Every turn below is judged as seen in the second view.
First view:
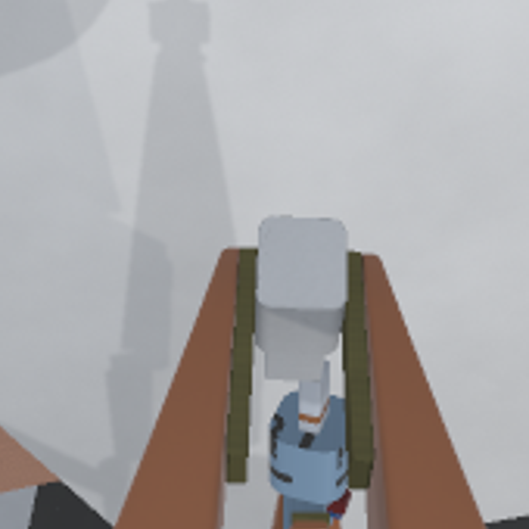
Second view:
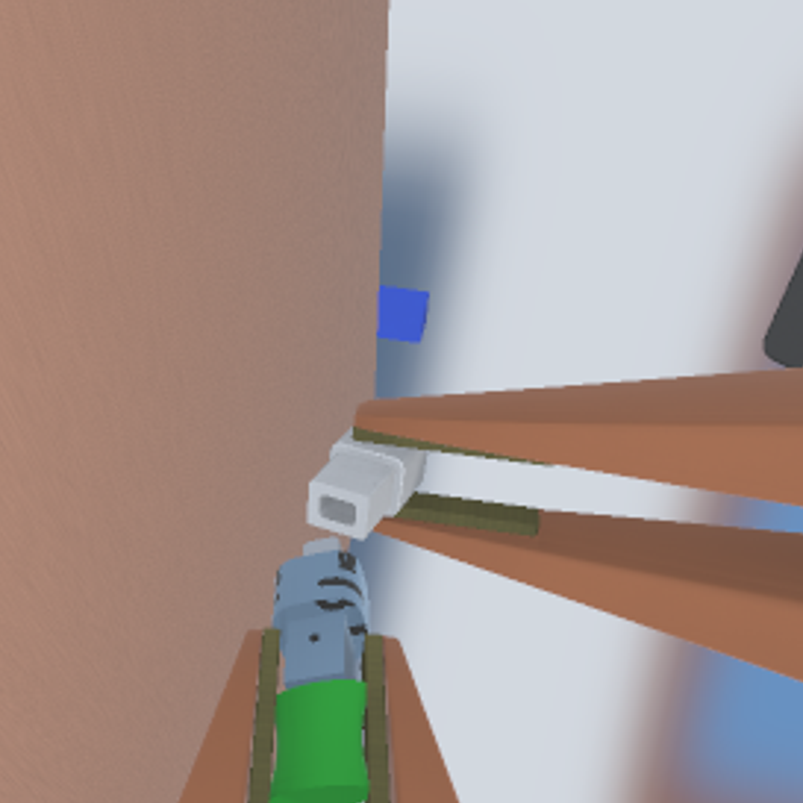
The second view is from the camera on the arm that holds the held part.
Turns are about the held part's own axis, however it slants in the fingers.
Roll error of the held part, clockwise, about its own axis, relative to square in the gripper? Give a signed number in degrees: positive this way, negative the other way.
-18
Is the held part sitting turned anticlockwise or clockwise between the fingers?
anticlockwise
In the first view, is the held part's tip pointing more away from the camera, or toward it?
toward
